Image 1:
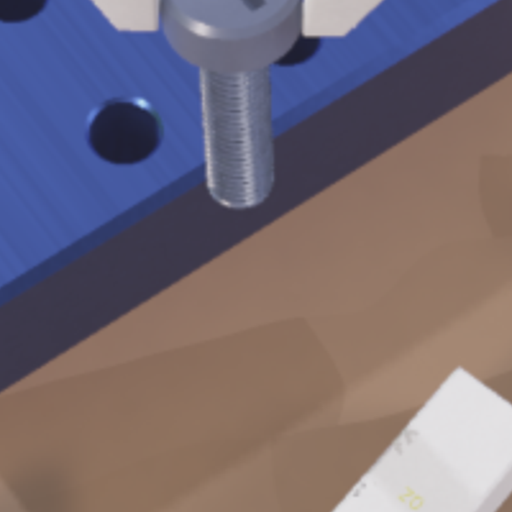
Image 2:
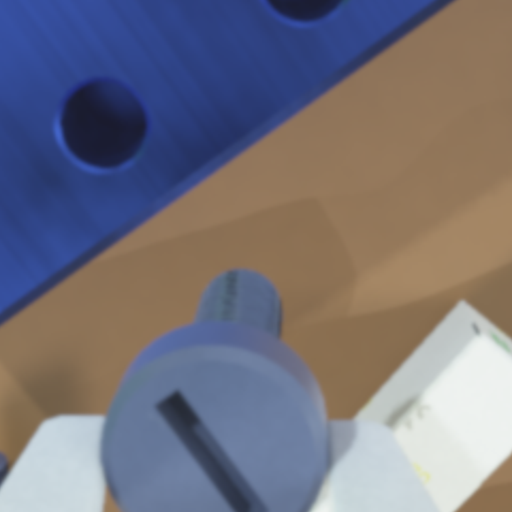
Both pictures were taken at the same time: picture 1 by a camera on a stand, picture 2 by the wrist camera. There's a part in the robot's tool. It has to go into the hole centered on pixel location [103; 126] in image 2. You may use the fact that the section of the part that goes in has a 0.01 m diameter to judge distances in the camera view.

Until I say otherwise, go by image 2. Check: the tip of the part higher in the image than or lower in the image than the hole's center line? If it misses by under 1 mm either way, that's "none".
Lower

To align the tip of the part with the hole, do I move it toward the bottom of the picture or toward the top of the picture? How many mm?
Up, 18.4 mm

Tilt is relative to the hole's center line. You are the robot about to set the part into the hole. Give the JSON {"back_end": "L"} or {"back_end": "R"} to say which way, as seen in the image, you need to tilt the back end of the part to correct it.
{"back_end": "R"}

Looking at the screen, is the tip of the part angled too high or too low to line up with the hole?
Too low

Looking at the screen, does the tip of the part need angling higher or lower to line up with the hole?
Higher

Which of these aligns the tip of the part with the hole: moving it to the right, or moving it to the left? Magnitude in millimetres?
Left, 17.5 mm
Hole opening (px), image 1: (124, 130)
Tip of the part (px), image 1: (240, 181)
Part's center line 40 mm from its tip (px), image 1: (232, 25)
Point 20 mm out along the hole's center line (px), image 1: (123, 64)
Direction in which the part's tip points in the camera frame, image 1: [0.03, 0.47, 0.88]
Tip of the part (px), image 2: (241, 307)
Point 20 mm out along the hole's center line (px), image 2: (87, 155)
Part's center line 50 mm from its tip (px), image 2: (213, 453)
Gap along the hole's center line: 18.3 mm
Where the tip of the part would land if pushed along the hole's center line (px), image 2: (239, 266)
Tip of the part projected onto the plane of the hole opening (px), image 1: (236, 238)
